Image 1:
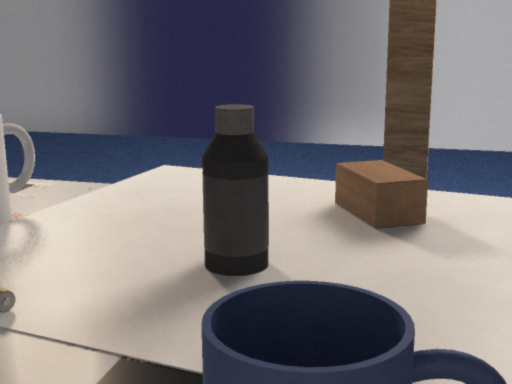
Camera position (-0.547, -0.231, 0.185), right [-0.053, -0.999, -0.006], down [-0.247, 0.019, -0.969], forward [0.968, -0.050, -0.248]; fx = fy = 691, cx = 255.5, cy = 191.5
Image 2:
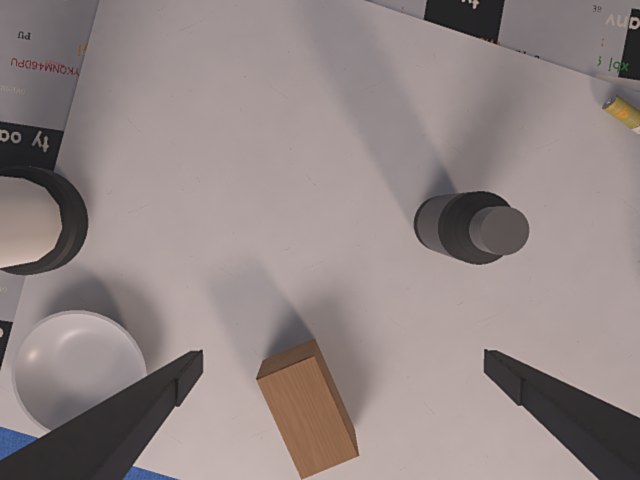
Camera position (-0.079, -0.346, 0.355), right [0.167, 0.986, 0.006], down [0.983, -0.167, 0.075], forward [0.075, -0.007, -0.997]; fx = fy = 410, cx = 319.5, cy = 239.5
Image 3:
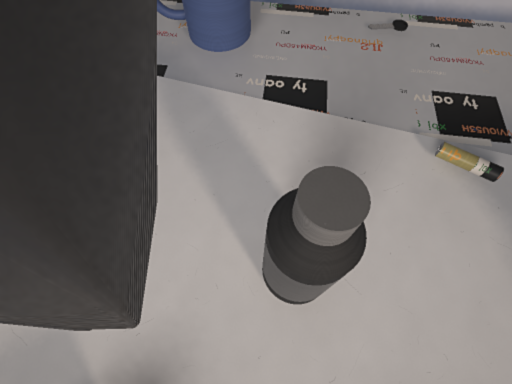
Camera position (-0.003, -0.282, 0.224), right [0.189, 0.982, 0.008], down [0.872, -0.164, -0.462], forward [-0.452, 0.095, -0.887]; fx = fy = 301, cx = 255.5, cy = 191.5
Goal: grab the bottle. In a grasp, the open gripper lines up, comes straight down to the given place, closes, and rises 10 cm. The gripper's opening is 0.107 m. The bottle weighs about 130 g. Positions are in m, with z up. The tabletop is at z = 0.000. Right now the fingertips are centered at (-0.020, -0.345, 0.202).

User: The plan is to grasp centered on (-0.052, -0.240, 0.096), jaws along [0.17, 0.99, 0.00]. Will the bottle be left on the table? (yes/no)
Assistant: no
